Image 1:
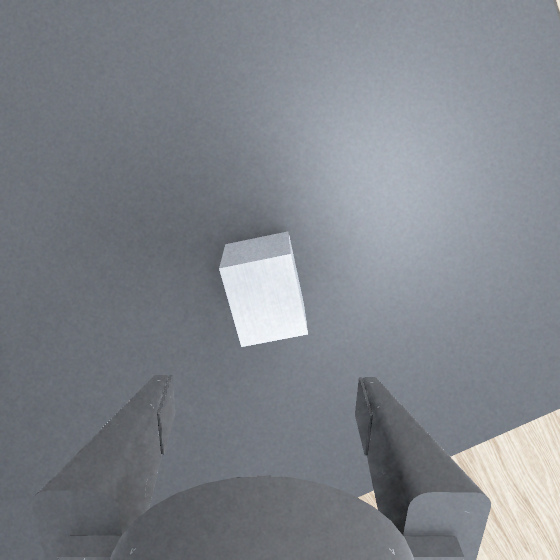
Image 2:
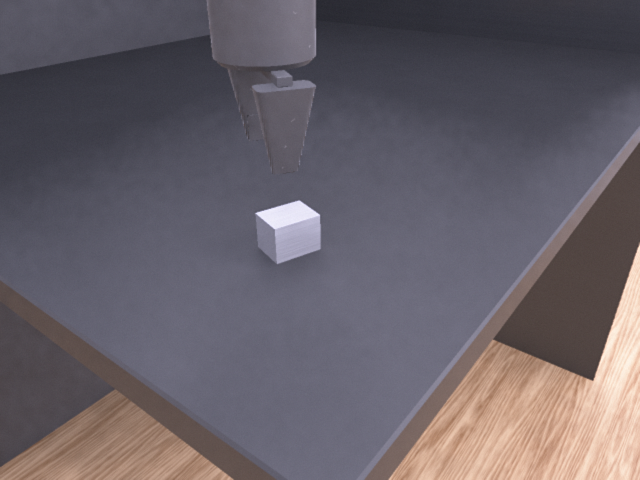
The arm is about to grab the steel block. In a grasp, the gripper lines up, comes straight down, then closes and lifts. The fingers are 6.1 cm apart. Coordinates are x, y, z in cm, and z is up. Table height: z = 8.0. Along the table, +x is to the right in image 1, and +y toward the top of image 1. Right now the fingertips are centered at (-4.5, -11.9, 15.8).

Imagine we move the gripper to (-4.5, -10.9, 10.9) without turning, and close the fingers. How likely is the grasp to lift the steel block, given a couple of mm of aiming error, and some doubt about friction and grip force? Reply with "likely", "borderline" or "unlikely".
borderline

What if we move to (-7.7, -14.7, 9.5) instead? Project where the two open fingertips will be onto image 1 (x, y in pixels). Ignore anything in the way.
(137, 360) and (266, 362)

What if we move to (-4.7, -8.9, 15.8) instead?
(159, 315) and (357, 317)

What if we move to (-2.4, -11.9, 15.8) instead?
(239, 393) and (420, 395)

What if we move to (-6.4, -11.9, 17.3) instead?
(103, 425) and (304, 427)

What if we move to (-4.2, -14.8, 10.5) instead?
(208, 373) and (341, 375)

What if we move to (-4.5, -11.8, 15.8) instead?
(173, 392) and (356, 393)
